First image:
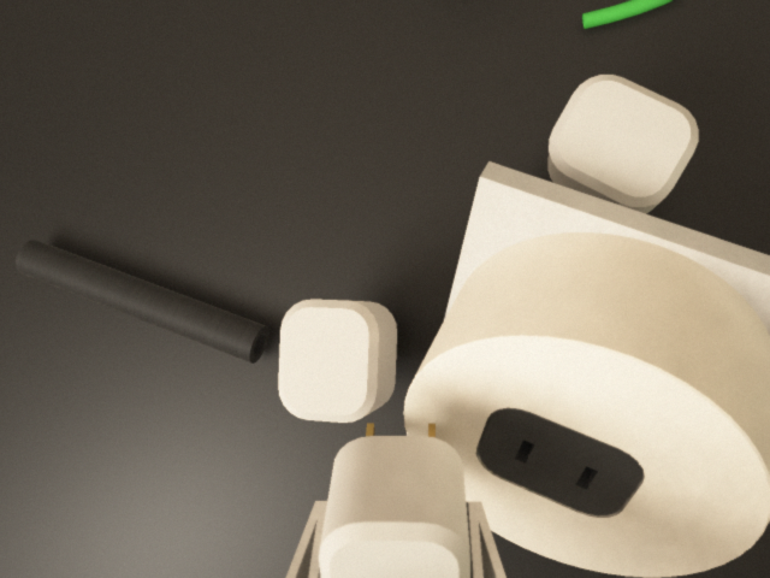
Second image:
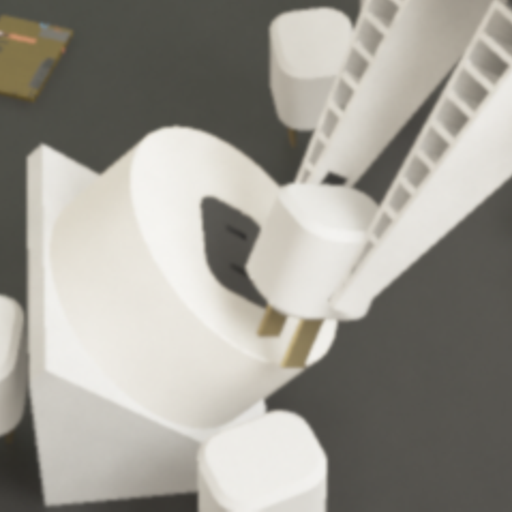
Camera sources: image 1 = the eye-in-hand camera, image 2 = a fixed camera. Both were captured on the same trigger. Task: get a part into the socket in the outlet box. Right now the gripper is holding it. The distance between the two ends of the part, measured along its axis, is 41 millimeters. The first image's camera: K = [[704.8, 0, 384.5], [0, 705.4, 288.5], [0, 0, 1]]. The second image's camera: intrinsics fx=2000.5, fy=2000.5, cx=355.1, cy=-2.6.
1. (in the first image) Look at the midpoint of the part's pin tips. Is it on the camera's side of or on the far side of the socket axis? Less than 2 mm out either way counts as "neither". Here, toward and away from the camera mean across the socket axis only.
far side
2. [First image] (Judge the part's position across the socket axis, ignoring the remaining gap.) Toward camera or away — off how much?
7.4 mm away from the camera.
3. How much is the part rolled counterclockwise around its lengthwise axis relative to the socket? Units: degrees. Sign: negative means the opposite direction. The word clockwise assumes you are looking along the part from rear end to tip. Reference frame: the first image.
+13
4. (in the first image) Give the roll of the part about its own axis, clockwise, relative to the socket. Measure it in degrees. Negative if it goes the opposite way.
-13
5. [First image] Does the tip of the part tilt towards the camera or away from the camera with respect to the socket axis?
away
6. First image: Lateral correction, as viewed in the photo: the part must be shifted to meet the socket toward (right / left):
Right
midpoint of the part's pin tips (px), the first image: (401, 434)
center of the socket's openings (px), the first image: (555, 464)
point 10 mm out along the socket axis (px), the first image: (542, 506)
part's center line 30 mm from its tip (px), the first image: (397, 543)
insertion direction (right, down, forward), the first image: [0.40, -0.62, 0.67]
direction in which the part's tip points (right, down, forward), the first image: [0.05, -0.44, 0.90]
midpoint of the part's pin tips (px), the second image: (279, 352)
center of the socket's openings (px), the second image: (238, 251)
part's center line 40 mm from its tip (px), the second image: (339, 212)
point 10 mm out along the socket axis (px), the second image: (265, 229)
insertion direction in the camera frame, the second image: [-0.70, 0.58, 0.41]
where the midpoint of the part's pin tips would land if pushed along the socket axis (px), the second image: (269, 359)
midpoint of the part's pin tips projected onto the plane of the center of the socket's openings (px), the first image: (407, 422)
